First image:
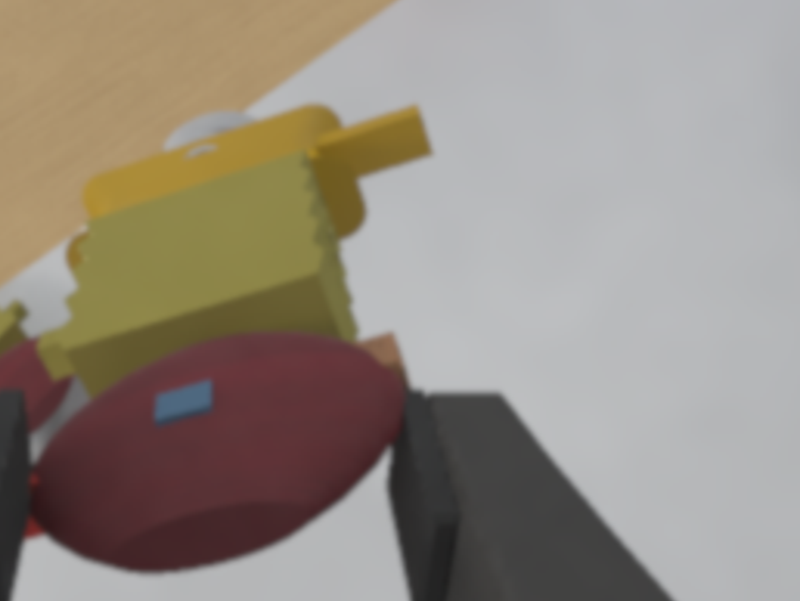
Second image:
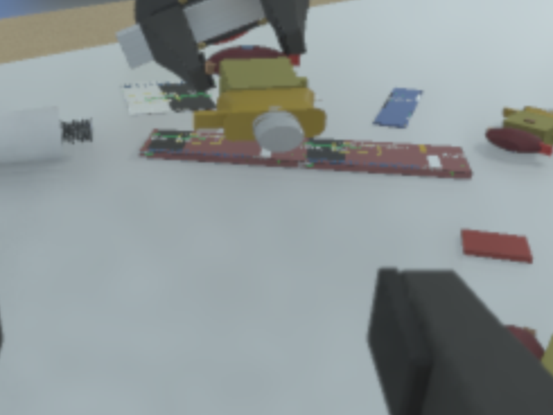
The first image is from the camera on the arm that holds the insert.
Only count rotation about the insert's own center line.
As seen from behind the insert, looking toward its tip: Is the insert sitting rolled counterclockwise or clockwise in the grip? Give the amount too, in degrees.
Counterclockwise, 20 degrees
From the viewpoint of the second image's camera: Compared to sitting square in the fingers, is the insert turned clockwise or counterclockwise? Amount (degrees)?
Clockwise, 20 degrees
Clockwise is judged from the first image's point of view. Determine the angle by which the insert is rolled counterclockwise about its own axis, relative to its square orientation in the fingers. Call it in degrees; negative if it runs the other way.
+20
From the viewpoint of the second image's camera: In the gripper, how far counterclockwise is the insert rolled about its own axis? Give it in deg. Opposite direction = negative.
-20
